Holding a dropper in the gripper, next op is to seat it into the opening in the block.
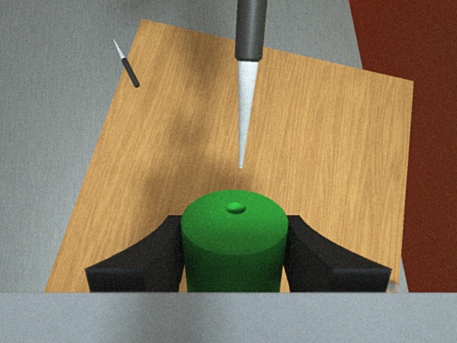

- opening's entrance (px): (235, 208)
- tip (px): (240, 167)
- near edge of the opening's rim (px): (235, 214)
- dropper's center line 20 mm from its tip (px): (244, 112)
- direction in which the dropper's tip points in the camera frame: [-0.04, 0.91, 0.42]
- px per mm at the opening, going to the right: 2.7
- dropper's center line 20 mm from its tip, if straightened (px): (242, 113)
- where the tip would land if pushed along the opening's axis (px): (239, 199)
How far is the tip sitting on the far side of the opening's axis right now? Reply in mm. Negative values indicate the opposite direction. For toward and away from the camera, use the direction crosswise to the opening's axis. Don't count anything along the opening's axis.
+6
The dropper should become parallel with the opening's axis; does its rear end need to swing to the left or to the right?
left
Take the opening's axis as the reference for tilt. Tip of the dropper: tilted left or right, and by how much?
Left by 2.3°
